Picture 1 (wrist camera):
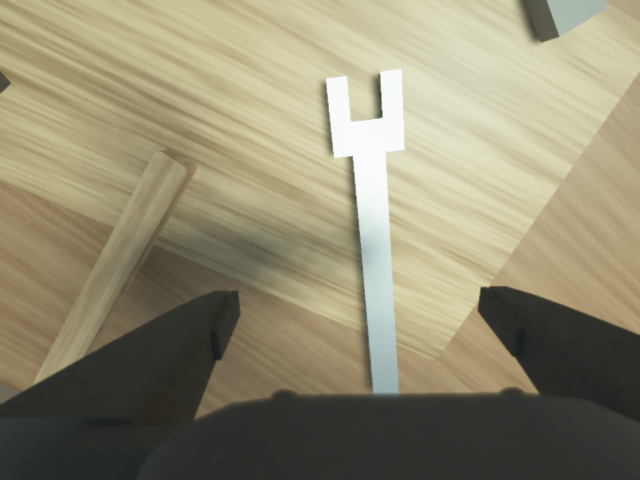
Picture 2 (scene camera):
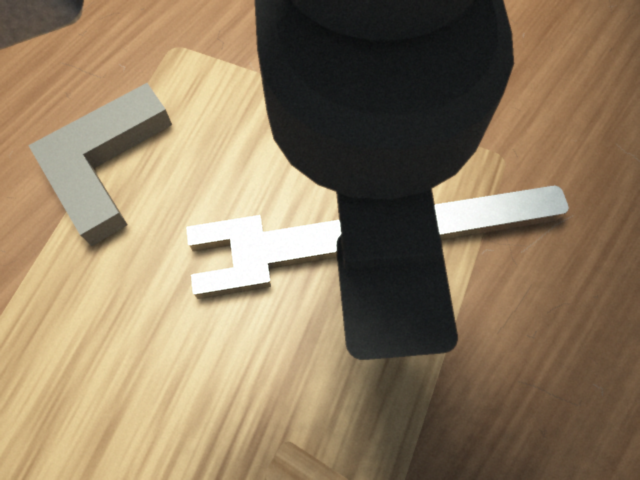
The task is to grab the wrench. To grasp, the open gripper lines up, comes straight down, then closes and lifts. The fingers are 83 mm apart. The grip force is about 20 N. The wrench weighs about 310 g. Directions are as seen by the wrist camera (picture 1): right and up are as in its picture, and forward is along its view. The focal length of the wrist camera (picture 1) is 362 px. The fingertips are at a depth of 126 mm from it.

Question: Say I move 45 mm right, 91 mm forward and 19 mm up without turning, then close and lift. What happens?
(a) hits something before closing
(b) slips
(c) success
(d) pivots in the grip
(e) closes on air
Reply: c

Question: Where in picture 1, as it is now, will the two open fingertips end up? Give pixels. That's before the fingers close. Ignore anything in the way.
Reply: [348, 244] and [487, 242]

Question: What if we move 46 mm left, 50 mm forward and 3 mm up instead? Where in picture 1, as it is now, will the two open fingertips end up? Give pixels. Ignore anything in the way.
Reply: [167, 278] and [337, 275]

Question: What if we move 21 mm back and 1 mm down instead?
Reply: [224, 318] and [510, 314]

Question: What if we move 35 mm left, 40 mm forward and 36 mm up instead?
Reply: [182, 208] and [362, 204]

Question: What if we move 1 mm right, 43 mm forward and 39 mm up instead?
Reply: [262, 204] and [440, 200]
